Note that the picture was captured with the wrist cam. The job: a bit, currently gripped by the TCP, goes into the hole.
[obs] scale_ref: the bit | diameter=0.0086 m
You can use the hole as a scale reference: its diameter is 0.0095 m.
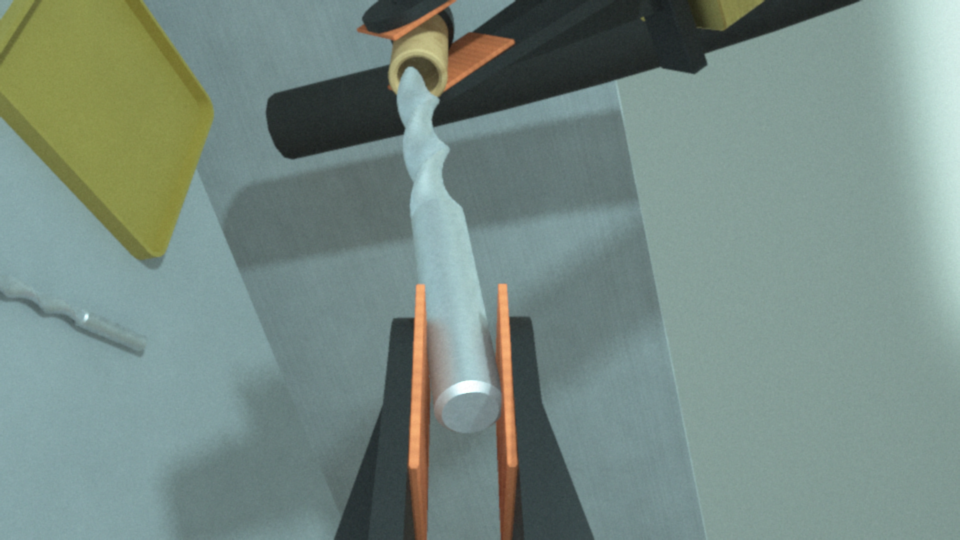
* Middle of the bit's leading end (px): (415, 84)
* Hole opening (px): (417, 77)
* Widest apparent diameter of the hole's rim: 42 px
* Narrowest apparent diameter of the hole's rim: 39 px
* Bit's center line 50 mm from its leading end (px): (435, 205)
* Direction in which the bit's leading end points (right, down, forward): [-0.13, -0.57, 0.81]
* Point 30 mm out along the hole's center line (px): (412, 141)
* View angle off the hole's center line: 24.3 degrees
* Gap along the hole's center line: 11.3 mm
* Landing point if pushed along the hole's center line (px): (417, 63)
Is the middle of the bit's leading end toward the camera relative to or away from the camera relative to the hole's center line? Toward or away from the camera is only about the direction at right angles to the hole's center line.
Toward
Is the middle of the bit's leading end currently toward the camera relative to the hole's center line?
Yes
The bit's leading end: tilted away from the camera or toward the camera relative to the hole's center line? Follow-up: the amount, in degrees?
Away, 2.2 degrees
